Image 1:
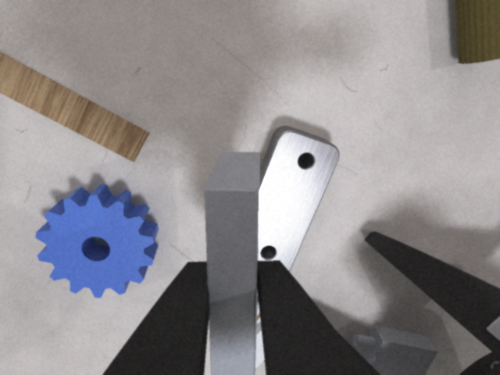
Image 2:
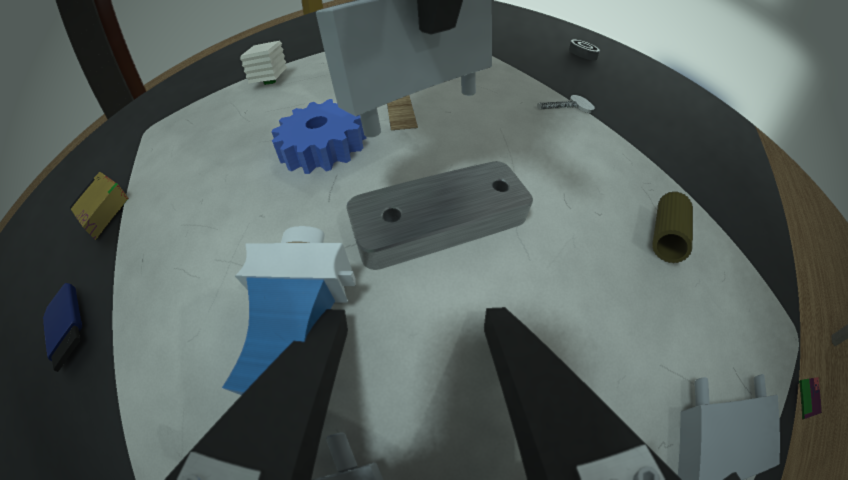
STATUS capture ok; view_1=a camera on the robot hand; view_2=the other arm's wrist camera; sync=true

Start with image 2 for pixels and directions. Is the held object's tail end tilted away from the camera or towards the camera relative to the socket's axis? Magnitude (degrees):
5 degrees away
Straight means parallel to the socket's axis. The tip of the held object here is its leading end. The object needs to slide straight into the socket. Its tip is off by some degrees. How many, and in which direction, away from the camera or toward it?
5 degrees, toward the camera.
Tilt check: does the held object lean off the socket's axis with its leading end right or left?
right
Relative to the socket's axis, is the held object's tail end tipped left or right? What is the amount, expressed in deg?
6 degrees left
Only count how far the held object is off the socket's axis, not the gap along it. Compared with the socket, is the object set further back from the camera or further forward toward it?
Further back
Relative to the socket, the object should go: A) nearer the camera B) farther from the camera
A
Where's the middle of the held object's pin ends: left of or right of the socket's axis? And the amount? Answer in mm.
10.9 mm left
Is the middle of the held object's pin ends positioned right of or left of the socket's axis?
left
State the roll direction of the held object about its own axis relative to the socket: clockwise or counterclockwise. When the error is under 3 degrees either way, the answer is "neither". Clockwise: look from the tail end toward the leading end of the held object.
counterclockwise
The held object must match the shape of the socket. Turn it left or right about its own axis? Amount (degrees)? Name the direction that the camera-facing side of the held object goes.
19 degrees left
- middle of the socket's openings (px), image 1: (286, 208)
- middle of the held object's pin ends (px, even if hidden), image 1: (243, 225)
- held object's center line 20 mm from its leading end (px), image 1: (239, 252)
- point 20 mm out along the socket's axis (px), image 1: (296, 228)
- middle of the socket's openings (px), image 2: (449, 198)
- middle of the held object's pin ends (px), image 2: (425, 110)
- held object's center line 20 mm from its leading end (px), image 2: (420, 61)
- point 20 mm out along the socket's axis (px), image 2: (453, 159)
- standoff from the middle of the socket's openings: 27.3 mm
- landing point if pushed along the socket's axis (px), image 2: (424, 164)
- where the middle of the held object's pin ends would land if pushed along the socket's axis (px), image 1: (238, 198)
